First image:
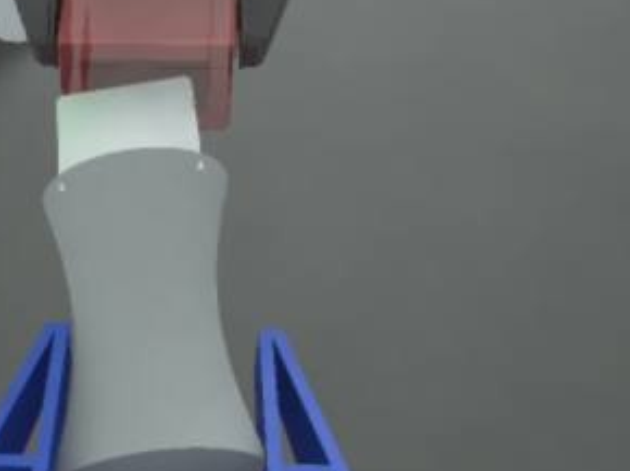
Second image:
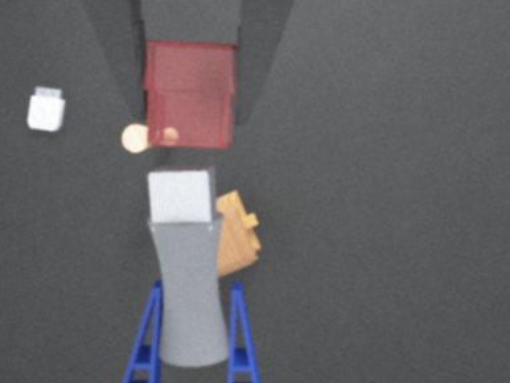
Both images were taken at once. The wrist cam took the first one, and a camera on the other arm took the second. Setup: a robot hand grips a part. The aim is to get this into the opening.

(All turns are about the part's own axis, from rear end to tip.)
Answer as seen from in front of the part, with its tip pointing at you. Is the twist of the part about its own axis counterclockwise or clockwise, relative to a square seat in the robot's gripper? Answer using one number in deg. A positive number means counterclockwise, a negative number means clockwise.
-8

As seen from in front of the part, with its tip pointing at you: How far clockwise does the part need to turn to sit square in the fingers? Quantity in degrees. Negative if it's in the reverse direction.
-8
